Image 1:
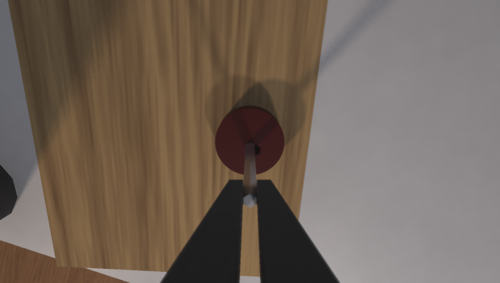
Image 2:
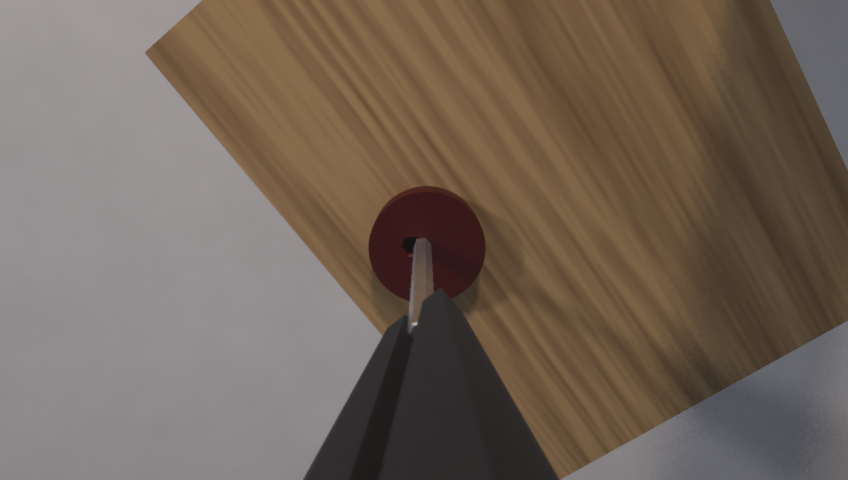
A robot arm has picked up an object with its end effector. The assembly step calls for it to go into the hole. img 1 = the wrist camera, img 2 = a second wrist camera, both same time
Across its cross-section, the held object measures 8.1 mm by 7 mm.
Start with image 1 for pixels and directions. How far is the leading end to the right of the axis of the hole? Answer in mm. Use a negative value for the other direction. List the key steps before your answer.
Leading end at (250, 147), hole at (255, 150)
Gap along the axis ≈ 0.2 mm
Pushed straight in, it lands at (250, 146)
Its miss has a component of 5.3 px to the left
Scale that way ≈ 1.27 px/mm
Offset = 5.3 / 1.27 = 4.2 mm
=> -4.2
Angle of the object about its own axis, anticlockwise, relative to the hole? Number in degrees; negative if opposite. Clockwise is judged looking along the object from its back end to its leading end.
3
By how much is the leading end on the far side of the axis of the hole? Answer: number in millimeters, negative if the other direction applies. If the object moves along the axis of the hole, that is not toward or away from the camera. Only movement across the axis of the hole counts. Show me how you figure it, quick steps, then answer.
Image 1: leading end at (250, 147), hole at (255, 150)
Image 2: leading end at (422, 245), hole at (411, 246)
Let g be the gap along the axis, d the offset away from image 1's camera, and s the offset to the right in image 1
s ≈ -4.2 mm
In image 1 it looks -2.7 mm out along the axis: 0.32 g + 0.95 d + 0.03 s = -2.7
In image 2 it looks -1.1 mm out along the axis: 0.3 g - 0.65 d + 0.7 s = -1.1
Solving: g = 0.2 mm, d = -2.8 mm
=> -2.8
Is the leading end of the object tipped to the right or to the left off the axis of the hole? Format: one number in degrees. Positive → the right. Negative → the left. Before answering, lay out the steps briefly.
Leading end at (250, 147)
50 mm back along its center line: (250, 172)
If it were straight, that would be at (249, 172)
The difference has a component of 0.1 px to the right
At about 1.67 px/mm, that's 0.1 / 1.67 = 0.1 mm
Its back end leans asin(0.1 / 50) = 0° that way
=> 0
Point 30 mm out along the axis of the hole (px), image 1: (256, 164)
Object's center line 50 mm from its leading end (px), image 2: (422, 287)
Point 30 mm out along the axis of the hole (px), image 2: (409, 269)
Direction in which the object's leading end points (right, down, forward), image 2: [0.00, -0.28, 0.96]
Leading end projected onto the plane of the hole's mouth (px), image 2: (422, 245)
